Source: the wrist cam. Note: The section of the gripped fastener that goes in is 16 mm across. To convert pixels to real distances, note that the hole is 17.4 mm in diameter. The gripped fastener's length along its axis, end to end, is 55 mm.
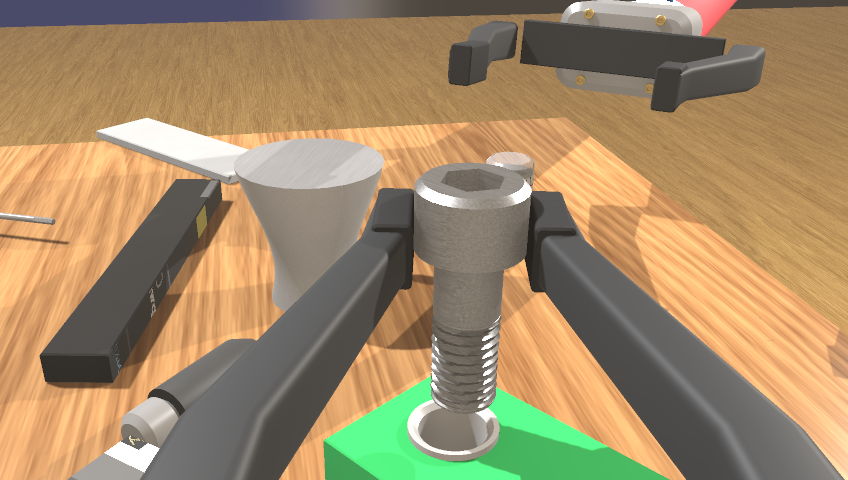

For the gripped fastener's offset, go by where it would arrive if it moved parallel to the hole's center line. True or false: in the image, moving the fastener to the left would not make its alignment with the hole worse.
True
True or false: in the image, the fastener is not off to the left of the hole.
True
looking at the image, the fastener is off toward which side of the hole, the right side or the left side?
the right side
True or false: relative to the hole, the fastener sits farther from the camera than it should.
False
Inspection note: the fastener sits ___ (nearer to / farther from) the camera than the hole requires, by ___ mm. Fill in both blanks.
Nearer to, 1 mm
